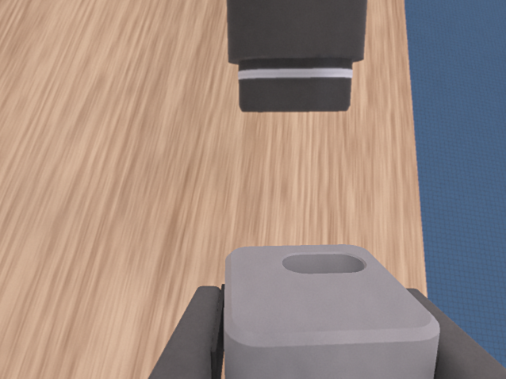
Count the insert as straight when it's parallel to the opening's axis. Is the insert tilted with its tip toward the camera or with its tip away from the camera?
It's tilted 2° with its tip away from the camera.

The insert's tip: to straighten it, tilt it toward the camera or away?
Toward, by 2°.

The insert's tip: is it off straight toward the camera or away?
Away, by 2°.

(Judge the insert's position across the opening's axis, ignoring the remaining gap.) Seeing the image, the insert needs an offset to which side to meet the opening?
The right

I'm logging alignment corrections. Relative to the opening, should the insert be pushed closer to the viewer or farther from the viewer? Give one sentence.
It should be pushed farther from the viewer.
